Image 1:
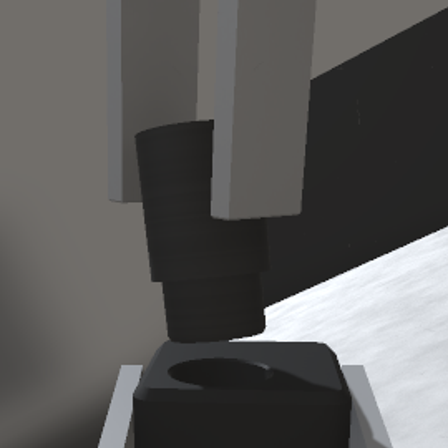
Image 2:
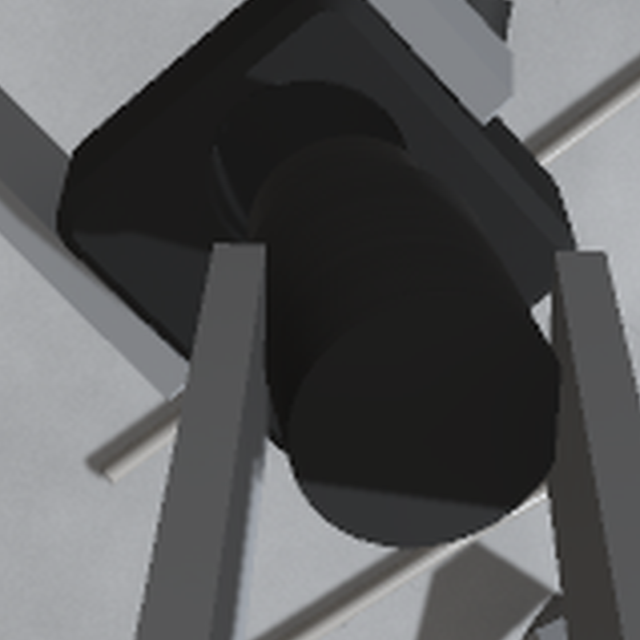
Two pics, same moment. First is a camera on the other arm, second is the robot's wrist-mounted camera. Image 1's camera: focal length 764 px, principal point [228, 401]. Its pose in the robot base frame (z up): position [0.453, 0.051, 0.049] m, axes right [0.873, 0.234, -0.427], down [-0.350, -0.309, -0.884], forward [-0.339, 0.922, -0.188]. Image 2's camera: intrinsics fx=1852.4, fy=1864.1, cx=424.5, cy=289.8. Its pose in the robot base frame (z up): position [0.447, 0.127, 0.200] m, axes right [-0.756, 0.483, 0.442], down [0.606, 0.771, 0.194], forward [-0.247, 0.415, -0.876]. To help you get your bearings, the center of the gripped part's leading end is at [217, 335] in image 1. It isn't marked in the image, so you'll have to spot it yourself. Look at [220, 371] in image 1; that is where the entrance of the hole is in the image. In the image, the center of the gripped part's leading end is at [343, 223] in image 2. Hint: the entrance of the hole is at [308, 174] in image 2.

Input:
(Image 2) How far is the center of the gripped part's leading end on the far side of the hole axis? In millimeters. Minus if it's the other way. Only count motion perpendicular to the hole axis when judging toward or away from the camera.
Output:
2.8

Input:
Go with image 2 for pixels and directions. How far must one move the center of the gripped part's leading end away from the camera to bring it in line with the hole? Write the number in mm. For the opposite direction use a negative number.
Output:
-2.8

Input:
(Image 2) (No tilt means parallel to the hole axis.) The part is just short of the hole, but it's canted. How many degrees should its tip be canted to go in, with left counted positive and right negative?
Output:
-9°

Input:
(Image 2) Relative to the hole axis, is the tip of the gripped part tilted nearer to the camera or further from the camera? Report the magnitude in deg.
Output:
Nearer, 1 degree

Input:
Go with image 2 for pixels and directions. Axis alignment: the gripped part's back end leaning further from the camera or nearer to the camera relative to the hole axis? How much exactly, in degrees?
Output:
Further, 1 degree

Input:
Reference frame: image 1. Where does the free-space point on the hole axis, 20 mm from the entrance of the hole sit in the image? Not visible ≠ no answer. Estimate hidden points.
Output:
[221, 269]

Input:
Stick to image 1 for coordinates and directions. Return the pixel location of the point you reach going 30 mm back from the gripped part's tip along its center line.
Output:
[201, 181]

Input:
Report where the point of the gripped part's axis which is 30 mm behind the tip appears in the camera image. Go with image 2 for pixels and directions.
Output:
[406, 371]

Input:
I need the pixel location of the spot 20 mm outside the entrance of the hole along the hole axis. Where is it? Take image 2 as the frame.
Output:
[310, 260]

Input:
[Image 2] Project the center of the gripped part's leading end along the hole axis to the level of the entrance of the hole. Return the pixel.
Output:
[342, 198]

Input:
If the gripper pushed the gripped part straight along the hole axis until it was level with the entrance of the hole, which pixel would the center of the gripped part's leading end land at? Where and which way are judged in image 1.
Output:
[217, 365]
